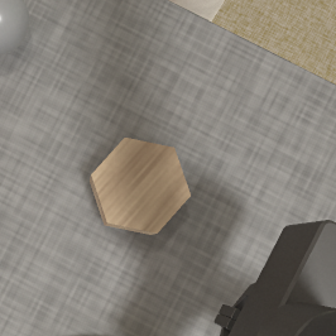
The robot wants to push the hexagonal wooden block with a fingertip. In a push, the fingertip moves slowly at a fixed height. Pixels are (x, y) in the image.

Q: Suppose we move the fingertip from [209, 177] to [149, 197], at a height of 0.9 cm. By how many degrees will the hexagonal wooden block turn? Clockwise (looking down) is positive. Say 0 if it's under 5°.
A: 34
